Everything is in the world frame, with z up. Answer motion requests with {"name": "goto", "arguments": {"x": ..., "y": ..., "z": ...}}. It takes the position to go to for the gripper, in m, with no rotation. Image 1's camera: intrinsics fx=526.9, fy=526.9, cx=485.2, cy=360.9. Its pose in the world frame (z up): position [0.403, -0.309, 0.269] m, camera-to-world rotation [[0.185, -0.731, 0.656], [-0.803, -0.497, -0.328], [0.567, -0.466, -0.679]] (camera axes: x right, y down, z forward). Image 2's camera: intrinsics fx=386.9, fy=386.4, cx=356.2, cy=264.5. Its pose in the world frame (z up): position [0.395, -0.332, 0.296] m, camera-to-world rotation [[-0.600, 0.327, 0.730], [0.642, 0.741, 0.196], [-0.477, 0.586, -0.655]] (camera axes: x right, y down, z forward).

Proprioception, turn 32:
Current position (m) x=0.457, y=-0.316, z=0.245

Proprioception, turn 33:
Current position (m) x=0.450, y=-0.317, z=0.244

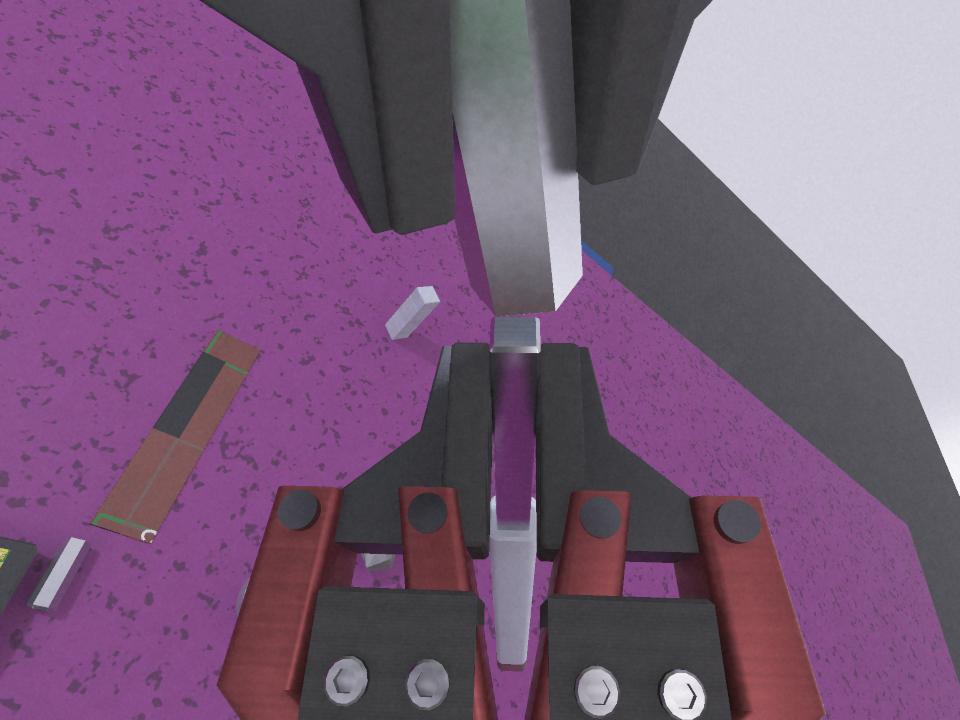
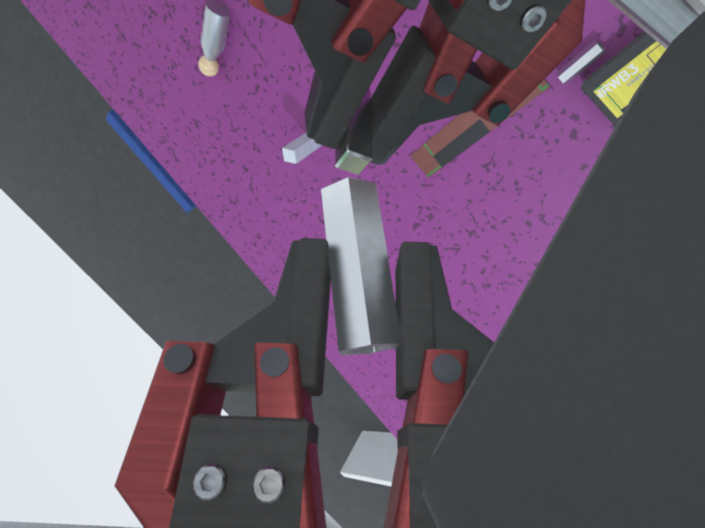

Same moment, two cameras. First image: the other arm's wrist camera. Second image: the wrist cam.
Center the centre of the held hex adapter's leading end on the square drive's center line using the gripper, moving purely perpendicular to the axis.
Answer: {"name": "goto", "arguments": {"x": 0.450, "y": -0.316, "z": 0.243}}

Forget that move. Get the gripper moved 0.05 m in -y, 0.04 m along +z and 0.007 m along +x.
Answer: {"name": "goto", "arguments": {"x": 0.457, "y": -0.367, "z": 0.284}}
